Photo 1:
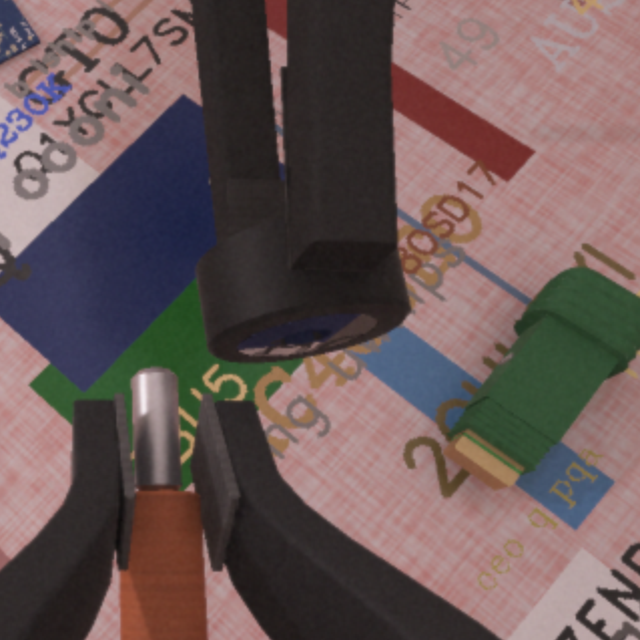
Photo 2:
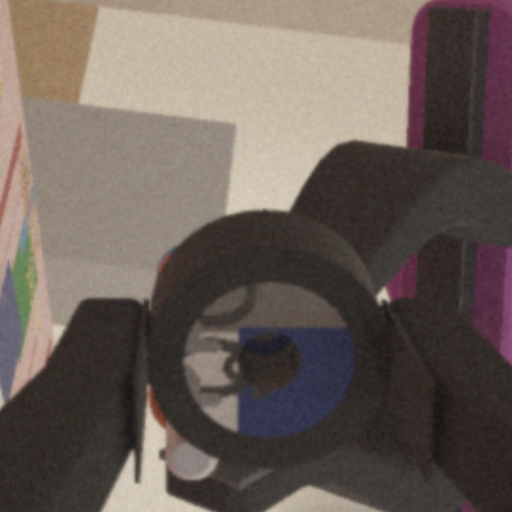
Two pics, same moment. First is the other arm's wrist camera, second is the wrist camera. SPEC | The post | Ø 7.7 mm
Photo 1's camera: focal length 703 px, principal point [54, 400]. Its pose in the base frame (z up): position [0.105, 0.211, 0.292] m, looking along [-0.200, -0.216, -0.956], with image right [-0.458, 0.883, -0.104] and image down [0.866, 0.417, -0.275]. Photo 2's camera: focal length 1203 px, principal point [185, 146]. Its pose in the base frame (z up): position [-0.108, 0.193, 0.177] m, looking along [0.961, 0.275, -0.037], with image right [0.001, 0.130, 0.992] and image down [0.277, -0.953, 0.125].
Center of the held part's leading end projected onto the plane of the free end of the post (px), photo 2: [260, 305]
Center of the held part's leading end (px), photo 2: [262, 313]
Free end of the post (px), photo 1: [154, 371]
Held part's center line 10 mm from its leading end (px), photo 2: [267, 346]
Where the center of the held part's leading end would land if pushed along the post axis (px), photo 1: [307, 355]
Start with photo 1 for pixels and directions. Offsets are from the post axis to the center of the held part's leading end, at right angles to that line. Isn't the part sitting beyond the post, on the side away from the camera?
No
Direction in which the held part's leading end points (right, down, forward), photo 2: [0.00, -0.30, 0.96]
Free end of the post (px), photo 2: [191, 458]
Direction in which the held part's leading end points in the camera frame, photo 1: [0.11, 0.97, -0.21]
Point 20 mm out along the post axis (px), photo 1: [150, 261]
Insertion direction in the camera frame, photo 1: [0.00, 0.98, -0.22]
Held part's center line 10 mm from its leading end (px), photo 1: [294, 277]
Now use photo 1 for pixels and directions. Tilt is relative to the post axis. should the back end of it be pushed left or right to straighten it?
right
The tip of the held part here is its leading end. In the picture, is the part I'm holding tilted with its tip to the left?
No
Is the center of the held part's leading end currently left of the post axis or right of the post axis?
Right
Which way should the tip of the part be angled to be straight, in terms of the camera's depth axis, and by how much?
Toward the camera, 2°
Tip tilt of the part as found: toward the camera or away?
As found, the tip is tilted 2° away from the camera.
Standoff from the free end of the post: 3 mm
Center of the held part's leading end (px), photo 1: [305, 337]
